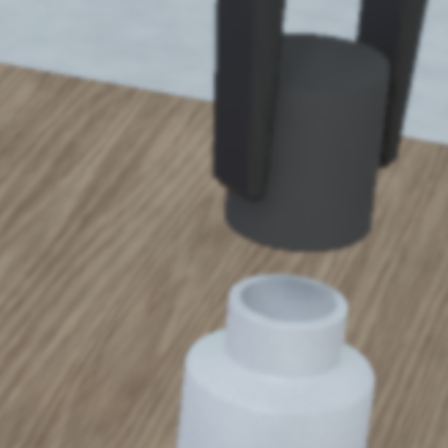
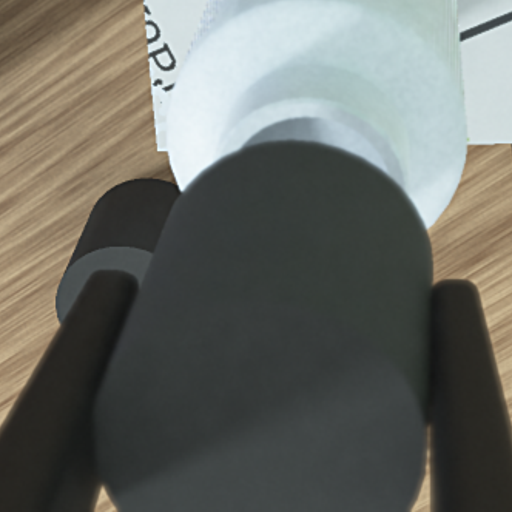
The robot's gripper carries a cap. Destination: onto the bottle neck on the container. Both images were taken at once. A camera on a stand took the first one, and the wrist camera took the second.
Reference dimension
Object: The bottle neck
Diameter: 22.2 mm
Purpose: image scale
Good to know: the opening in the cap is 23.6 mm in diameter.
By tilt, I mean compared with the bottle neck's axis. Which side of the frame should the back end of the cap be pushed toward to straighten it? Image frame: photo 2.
Right

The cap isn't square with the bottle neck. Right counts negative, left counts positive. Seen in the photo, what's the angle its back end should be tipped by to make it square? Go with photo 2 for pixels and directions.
-2°
